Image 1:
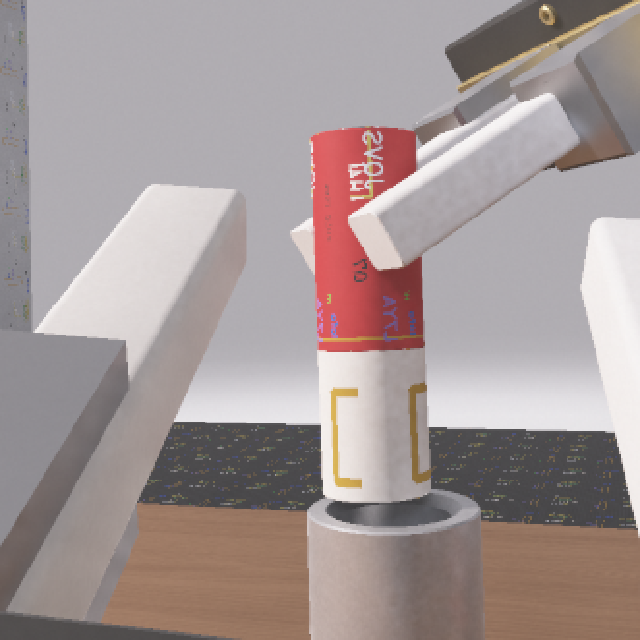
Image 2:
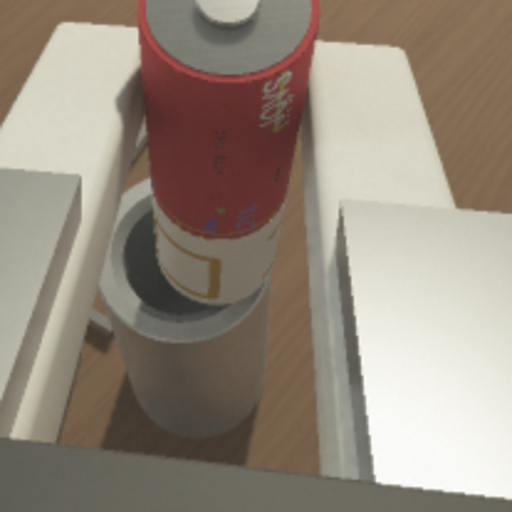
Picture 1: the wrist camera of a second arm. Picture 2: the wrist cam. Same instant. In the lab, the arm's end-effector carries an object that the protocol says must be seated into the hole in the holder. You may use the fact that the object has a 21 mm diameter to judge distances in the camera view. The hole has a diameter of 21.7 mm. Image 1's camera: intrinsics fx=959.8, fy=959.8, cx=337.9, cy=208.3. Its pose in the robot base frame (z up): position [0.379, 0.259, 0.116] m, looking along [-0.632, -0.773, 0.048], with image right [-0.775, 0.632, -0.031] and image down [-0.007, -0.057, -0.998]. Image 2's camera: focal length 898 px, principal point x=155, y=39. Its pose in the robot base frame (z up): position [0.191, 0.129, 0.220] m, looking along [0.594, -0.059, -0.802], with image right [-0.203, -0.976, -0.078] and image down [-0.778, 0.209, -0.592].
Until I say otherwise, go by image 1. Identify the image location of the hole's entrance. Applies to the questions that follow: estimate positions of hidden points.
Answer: x=393, y=507
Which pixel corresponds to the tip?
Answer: x=377, y=492
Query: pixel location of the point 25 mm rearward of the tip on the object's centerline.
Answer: x=372, y=362
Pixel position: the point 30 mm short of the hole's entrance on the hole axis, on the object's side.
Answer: x=388, y=346
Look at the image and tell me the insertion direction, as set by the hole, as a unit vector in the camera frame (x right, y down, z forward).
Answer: [0.03, 1.00, -0.05]
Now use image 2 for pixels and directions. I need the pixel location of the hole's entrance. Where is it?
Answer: x=181, y=251
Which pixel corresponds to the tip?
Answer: x=215, y=247
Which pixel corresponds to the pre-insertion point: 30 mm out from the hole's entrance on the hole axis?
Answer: x=170, y=171
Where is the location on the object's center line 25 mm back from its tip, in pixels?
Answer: x=218, y=183
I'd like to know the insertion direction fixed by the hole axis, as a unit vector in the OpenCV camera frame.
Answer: [0.08, 0.59, 0.80]
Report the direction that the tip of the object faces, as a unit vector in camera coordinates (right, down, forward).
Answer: [0.03, 0.58, 0.81]
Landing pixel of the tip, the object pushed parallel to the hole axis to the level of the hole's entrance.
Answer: x=215, y=250
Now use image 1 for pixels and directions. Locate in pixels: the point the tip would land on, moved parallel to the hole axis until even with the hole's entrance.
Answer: x=377, y=500
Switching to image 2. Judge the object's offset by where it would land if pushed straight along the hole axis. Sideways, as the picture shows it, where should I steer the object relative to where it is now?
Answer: Further left
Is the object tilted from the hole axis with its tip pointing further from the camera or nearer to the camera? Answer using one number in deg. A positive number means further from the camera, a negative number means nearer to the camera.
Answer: 1.1
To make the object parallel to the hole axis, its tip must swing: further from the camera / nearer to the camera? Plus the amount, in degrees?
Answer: 1.1 deg nearer
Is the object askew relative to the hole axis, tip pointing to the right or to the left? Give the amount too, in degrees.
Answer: 2.5 deg left
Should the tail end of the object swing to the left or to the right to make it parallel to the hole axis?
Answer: left
